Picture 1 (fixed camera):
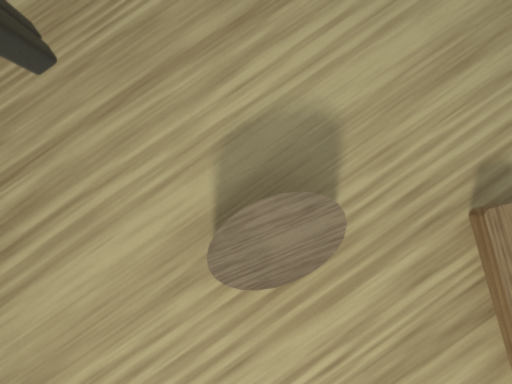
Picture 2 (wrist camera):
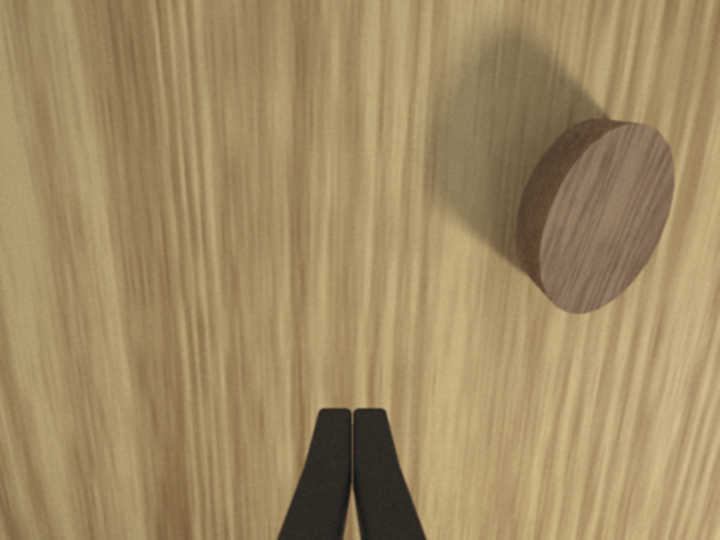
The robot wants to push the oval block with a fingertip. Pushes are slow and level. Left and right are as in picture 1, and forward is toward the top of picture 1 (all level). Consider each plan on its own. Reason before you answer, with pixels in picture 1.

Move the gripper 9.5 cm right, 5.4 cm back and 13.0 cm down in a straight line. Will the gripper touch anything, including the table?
Path of the gripper's tip: [32, 47] to [274, 198]
Height above the table: 16.6 cm to 3.6 cm
After 16.1 cm, a finger hits the oval block at [262, 200].
Answer: Yes.

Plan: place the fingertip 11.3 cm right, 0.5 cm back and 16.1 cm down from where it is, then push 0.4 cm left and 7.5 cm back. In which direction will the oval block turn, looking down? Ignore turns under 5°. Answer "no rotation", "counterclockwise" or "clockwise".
Center of mass: [275, 238]
Path: [295, 134] to [291, 234]
Looking along the push, its line passes 1.3 cm left of the center of mass.
Pushing on the left turns it clockwise.
Answer: clockwise

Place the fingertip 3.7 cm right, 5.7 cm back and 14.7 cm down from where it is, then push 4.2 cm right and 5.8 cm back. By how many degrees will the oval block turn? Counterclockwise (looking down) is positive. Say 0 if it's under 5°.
Center of mass: [275, 238]
Path: [193, 202] to [251, 283]
Looking along the push, its line passes 3.3 cm right of the center of mass.
Pushing on the right turns it counterclockwise.
Answer: 47
